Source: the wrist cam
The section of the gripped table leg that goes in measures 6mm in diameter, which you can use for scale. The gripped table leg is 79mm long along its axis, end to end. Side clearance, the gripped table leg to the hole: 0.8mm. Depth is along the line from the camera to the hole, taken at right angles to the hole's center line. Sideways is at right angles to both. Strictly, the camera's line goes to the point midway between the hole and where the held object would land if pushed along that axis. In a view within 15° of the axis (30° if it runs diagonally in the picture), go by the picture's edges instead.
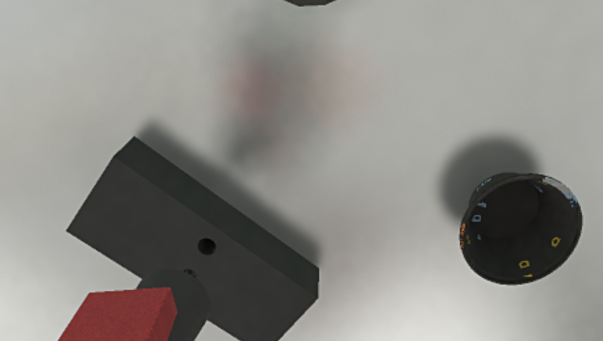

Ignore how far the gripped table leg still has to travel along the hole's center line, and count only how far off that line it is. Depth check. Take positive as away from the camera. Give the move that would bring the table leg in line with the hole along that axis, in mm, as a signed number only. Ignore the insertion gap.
+1.9
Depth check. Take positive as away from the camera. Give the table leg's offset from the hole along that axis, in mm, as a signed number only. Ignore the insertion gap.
-1.9
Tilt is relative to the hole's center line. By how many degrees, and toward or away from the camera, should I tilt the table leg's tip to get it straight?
6 degrees, toward the camera.
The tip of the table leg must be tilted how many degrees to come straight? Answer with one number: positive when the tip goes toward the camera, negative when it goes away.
+6°
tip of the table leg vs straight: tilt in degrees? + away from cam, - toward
+6°
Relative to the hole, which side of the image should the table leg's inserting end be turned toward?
Left
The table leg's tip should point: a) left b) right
a
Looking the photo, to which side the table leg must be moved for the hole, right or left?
Right
